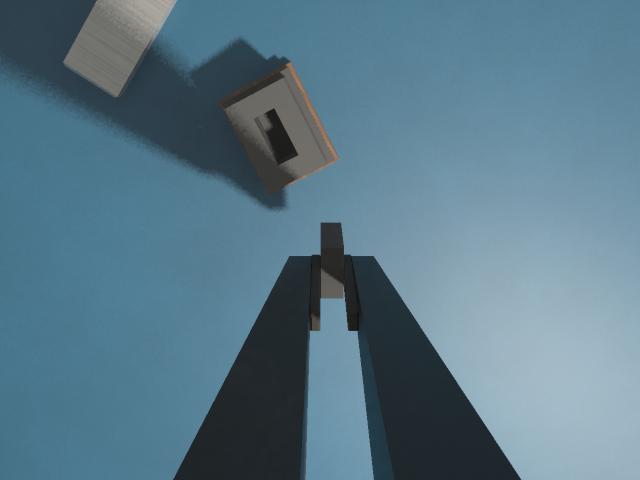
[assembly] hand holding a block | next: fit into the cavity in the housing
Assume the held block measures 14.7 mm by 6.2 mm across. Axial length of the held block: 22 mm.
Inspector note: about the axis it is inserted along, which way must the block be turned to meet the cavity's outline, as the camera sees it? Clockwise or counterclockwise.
counterclockwise
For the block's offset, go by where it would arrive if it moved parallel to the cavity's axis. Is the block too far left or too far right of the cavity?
right
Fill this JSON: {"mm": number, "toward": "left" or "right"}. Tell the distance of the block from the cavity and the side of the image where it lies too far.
{"mm": 16, "toward": "right"}
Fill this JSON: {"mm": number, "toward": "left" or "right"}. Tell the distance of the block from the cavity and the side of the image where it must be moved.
{"mm": 16, "toward": "left"}
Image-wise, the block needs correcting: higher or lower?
Higher
